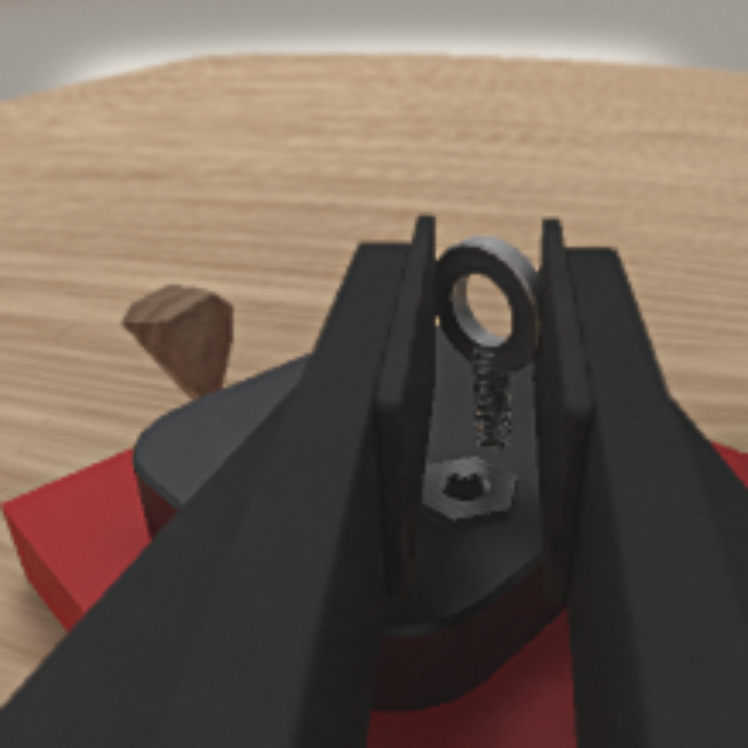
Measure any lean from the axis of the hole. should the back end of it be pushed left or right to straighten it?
right
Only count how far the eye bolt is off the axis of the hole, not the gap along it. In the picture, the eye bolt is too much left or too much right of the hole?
Too much right
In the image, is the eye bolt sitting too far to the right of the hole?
Yes
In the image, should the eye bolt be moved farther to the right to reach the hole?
No
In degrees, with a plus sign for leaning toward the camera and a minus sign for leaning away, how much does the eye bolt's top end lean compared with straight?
+3°
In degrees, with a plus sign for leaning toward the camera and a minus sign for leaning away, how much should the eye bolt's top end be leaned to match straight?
-3°
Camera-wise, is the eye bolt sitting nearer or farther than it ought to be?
farther
